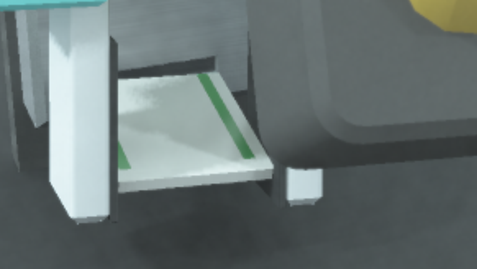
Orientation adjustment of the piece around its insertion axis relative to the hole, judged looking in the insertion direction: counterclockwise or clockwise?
counterclockwise
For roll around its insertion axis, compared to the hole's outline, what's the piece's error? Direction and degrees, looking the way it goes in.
Clockwise 5°
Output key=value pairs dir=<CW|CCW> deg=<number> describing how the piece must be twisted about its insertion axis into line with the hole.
dir=CCW deg=5
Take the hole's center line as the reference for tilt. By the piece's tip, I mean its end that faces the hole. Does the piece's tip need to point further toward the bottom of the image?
Yes
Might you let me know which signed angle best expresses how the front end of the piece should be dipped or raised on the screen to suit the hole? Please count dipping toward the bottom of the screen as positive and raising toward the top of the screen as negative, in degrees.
+7°
